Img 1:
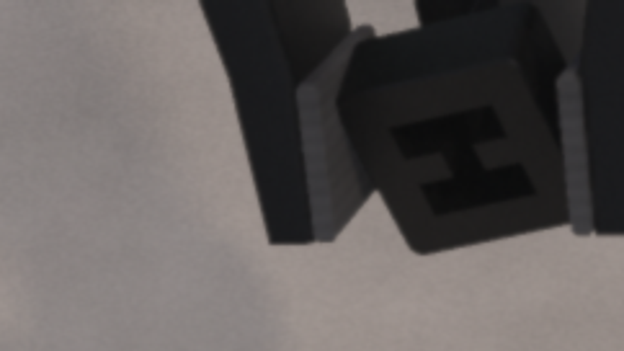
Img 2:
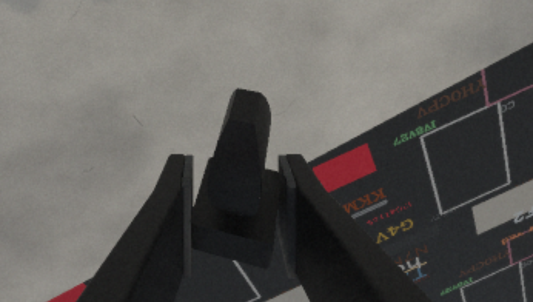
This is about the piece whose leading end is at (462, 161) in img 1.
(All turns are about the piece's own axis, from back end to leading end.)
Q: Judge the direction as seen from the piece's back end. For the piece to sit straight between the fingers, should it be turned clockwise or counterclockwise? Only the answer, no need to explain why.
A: Counterclockwise
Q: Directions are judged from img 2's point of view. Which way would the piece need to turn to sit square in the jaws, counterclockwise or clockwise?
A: Counterclockwise
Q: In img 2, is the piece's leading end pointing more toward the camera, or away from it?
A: Away
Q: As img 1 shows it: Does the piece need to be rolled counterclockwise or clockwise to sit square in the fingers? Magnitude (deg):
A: Clockwise, 14°
